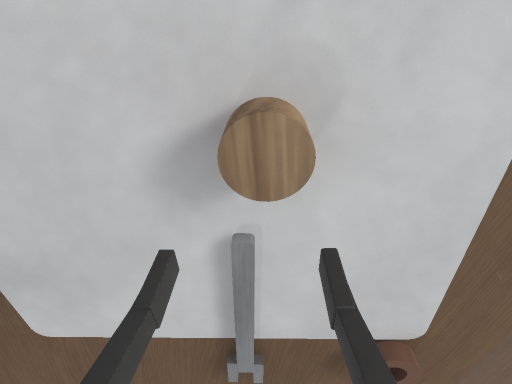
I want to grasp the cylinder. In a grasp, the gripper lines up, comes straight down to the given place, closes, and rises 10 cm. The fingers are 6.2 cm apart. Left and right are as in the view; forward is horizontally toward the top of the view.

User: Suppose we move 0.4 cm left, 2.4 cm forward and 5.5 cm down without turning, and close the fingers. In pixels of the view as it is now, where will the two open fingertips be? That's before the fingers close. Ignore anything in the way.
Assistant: (189, 156) and (300, 153)

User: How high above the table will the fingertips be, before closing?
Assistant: 1.9 cm

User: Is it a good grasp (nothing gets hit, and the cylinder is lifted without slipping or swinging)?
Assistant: No.
